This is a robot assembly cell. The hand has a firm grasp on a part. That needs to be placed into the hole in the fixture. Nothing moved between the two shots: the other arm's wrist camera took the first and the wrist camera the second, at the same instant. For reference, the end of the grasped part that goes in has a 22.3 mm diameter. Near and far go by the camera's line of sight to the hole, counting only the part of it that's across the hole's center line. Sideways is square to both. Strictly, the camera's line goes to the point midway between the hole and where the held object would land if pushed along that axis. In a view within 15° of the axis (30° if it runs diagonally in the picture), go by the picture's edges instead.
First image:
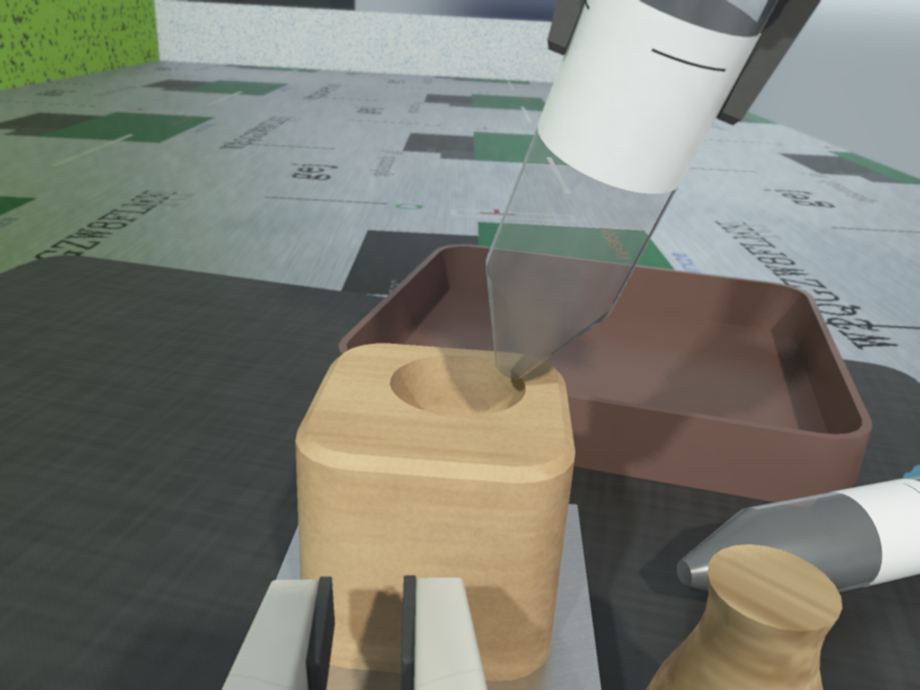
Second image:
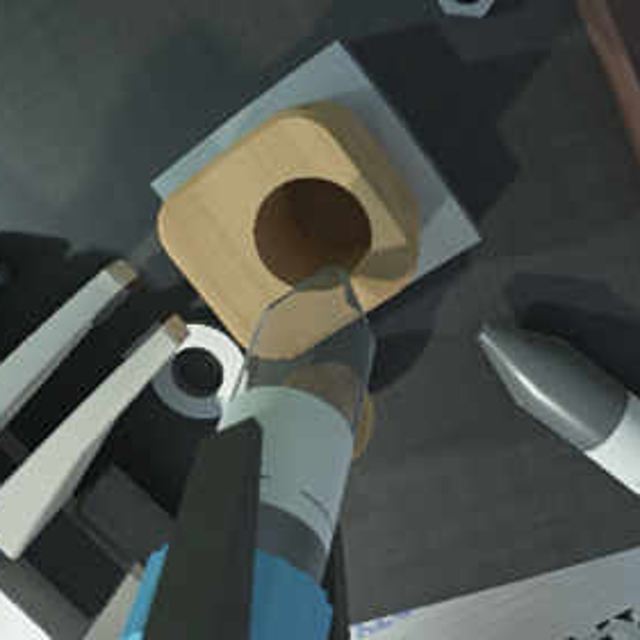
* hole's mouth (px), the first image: (458, 383)
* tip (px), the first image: (510, 367)
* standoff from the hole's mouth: 4 mm
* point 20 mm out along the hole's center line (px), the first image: (463, 280)

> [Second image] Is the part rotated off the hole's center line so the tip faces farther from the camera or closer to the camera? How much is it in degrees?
closer, 20°
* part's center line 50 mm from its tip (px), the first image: (626, 115)
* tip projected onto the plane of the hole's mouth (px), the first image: (508, 388)
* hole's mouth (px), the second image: (312, 235)
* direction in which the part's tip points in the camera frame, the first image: [-0.29, 0.73, 0.62]
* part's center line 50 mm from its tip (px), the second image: (279, 459)
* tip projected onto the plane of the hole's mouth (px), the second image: (336, 271)

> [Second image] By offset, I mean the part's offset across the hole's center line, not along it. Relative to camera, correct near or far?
Near

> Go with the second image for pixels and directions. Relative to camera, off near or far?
Far
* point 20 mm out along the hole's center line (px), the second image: (296, 257)
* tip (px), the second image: (334, 276)
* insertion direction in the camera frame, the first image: [-0.05, 0.92, 0.40]

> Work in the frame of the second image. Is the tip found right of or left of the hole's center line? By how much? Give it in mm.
right, 8 mm

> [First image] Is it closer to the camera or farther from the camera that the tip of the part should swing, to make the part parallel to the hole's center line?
closer

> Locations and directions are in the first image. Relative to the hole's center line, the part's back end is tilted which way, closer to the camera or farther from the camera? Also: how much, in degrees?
closer, 16°

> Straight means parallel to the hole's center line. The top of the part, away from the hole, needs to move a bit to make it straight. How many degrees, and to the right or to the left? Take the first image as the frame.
15° to the left
